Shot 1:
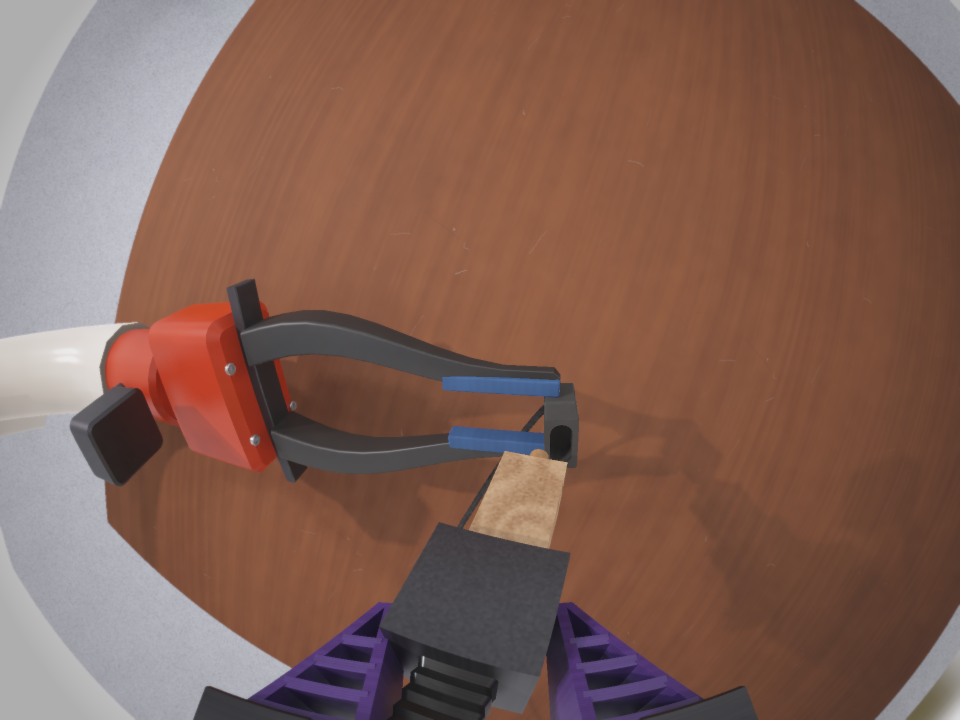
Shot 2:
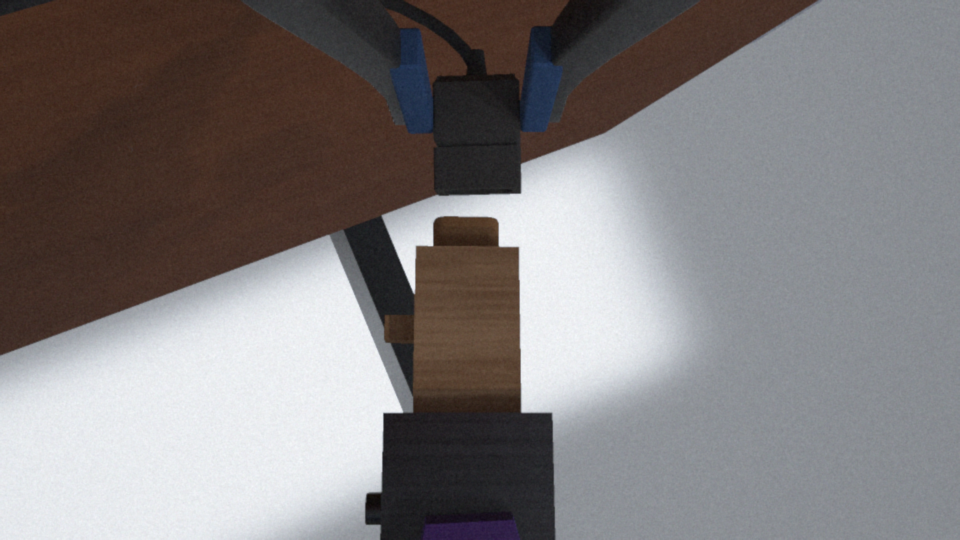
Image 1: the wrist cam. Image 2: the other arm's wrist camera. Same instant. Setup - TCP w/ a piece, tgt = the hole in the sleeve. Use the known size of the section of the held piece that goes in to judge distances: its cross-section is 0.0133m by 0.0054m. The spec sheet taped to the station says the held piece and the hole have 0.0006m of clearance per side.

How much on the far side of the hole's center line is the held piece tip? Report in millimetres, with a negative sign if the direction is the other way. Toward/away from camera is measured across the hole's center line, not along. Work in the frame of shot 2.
-7
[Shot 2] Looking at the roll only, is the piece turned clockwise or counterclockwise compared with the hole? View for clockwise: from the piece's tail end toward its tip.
Clockwise
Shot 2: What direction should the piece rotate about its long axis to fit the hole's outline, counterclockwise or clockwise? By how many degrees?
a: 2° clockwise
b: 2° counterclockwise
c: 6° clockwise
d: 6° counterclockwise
d
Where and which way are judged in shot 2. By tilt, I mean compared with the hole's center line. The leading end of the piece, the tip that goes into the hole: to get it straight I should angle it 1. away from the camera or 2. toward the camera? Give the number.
2
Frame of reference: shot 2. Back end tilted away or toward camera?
toward
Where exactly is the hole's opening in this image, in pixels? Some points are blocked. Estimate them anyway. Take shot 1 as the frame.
(561, 445)
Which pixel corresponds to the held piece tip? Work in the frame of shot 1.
(538, 466)
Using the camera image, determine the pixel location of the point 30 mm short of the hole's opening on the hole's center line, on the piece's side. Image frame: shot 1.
(564, 521)
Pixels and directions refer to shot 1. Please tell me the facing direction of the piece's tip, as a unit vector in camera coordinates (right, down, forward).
[0.33, -0.41, 0.85]
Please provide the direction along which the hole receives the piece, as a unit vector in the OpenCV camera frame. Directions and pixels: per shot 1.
[0.15, -0.41, 0.90]
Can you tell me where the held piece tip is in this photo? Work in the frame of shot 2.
(466, 220)
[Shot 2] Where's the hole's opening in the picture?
(478, 191)
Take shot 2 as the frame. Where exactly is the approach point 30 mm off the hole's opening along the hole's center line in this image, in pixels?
(481, 334)
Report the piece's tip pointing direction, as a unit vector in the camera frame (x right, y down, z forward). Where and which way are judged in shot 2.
[0.00, -0.97, 0.23]
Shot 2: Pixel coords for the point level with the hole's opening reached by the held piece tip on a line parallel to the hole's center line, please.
(465, 187)
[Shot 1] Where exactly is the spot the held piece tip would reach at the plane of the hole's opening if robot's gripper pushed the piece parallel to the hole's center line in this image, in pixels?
(538, 451)
